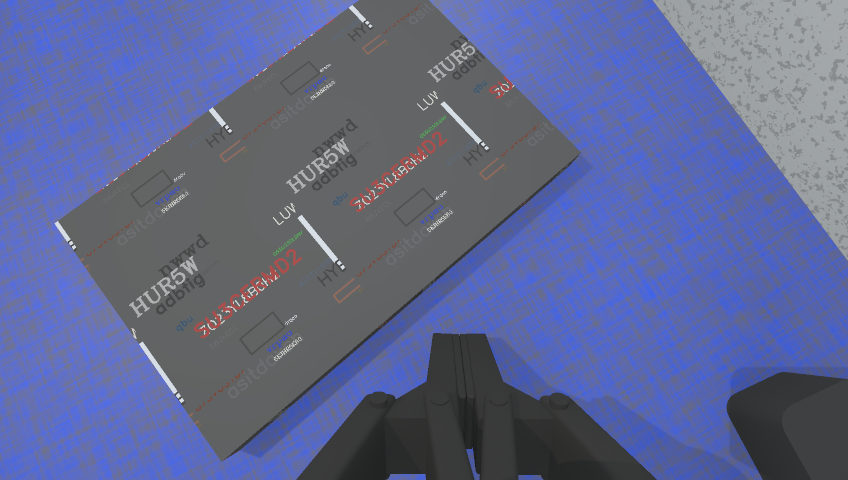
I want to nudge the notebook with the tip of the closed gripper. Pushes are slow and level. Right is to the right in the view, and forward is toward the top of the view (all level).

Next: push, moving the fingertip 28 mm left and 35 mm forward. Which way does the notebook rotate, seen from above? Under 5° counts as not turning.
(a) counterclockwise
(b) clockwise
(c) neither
c
